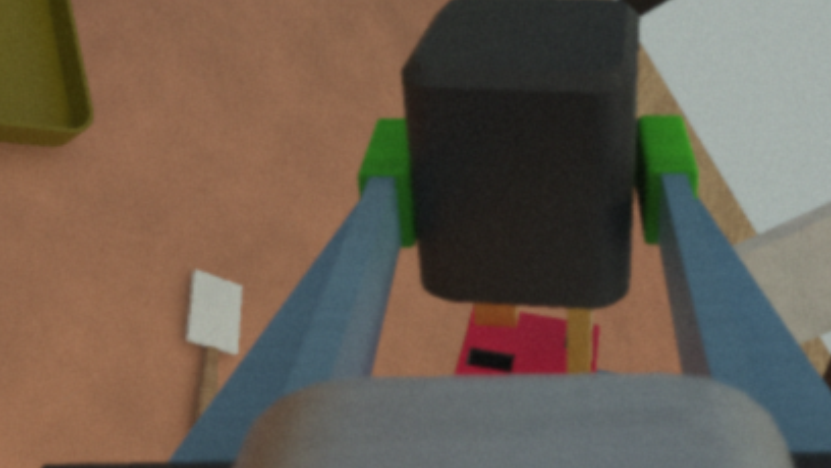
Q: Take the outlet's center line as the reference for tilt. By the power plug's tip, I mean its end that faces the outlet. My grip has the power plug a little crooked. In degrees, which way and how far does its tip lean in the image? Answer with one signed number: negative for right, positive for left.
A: -8.4°
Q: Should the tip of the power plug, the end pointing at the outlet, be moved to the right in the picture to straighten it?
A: No
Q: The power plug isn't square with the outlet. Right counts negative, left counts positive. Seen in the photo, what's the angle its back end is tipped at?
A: 8.4°
